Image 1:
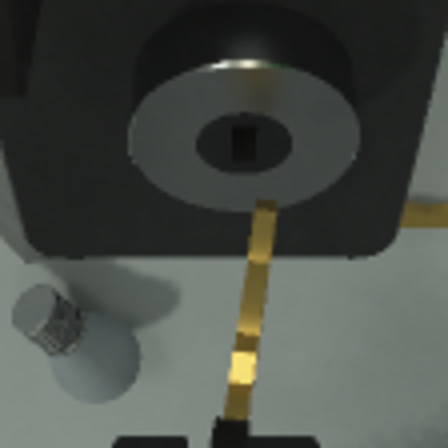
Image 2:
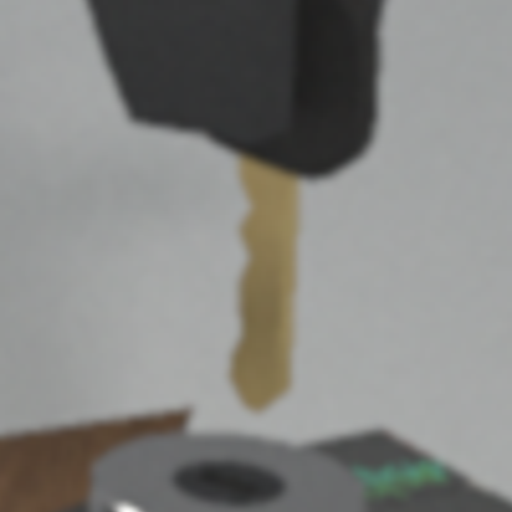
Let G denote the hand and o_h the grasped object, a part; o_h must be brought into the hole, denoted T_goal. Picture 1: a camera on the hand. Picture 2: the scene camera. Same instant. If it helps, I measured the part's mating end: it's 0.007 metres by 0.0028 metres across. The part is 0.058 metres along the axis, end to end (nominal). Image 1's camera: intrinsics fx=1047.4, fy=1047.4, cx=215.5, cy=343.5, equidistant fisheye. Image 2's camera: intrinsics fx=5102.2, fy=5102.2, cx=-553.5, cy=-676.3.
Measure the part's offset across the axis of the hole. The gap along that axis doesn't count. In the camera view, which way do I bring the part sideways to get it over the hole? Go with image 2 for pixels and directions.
To the left
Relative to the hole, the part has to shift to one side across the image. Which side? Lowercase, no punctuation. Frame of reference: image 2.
left
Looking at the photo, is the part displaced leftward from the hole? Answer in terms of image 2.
No
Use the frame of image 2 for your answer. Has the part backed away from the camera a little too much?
Yes
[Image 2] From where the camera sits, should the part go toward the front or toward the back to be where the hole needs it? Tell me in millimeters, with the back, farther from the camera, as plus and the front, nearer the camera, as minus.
-1.7 mm
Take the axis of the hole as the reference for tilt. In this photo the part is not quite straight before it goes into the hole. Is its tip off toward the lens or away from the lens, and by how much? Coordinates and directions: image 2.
Away from the lens, 9.9°
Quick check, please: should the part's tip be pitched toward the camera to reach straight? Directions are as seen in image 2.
Yes
